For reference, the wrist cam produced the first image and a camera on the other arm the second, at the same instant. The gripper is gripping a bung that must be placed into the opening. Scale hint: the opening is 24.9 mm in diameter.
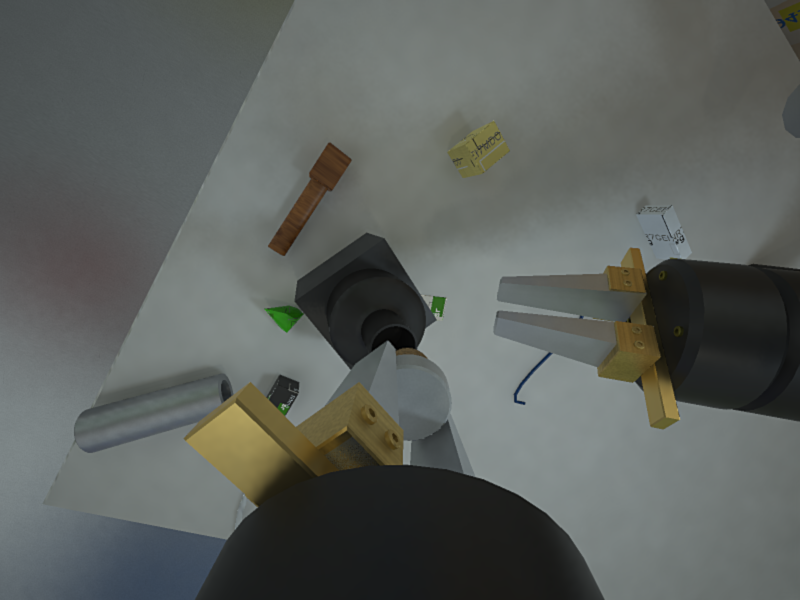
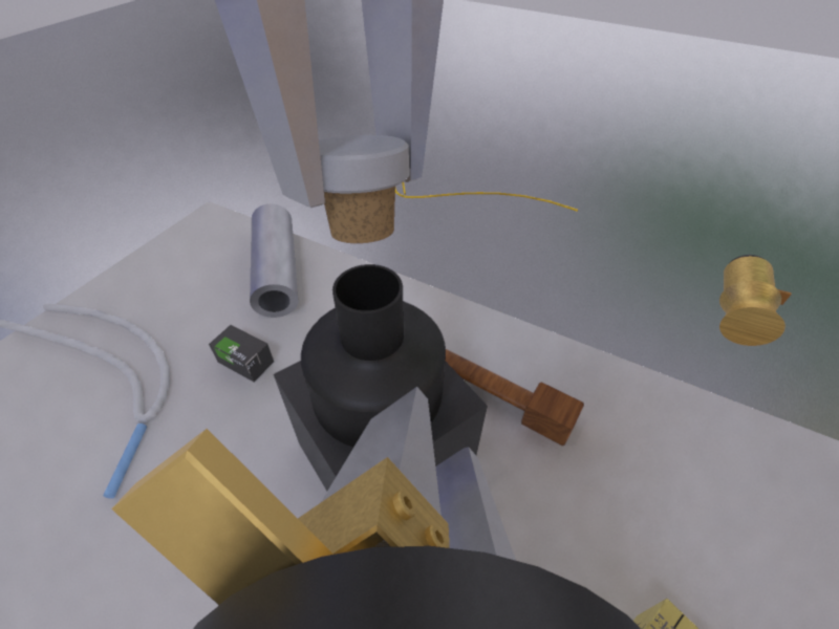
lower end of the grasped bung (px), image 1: [407, 369]
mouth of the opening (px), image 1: [393, 347]
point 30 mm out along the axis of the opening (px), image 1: [410, 372]
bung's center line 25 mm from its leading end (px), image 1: [407, 399]
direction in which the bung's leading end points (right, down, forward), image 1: [0.03, -0.28, 0.96]
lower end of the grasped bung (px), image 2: [362, 231]
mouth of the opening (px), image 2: [367, 287]
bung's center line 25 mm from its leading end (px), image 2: [355, 157]
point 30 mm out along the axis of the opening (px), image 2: [361, 224]
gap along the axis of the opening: 26.9 mm
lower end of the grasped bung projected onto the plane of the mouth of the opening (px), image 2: [368, 287]
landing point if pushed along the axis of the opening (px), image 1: [393, 347]

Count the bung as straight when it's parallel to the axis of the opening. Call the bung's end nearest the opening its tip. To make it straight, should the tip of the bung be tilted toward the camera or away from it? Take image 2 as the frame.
The tip should be tilted 17° away from the camera.
